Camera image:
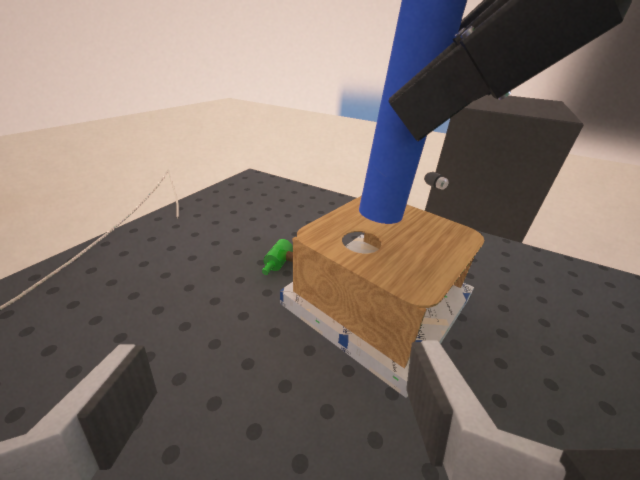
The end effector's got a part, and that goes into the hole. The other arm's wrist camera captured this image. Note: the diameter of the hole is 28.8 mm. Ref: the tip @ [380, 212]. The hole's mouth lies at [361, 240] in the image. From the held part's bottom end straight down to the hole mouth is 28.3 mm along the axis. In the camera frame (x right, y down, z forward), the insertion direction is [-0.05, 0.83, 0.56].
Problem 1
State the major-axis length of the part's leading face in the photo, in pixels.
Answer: 44
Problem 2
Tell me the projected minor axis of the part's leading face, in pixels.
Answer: 19
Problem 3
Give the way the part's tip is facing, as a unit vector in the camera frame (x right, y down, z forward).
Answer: [-0.11, 0.84, 0.54]
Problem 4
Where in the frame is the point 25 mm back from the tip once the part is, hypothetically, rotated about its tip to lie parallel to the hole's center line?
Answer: [387, 176]
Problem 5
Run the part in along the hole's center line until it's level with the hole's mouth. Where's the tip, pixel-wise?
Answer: [374, 248]
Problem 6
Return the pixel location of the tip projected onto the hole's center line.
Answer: [367, 205]
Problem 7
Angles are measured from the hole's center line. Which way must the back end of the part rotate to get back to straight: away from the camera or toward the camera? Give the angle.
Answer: Toward the camera, 2°
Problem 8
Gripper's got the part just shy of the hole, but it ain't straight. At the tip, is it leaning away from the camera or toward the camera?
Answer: Toward
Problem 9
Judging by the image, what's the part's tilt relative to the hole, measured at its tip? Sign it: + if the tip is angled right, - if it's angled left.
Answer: -3°
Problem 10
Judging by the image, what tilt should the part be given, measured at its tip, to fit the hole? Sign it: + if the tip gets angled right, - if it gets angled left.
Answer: 3°
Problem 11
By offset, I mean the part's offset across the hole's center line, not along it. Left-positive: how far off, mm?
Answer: -9.4 mm
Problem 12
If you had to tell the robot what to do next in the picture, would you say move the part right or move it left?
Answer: I'd say move it left.
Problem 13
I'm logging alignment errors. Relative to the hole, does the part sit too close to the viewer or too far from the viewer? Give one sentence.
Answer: It sits too close to the viewer.
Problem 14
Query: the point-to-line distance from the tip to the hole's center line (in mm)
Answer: 12.0
